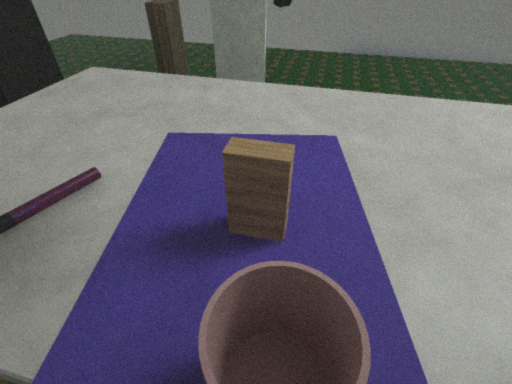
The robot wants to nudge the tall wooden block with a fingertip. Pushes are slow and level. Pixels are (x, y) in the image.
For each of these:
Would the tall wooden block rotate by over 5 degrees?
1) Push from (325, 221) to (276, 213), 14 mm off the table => Yes
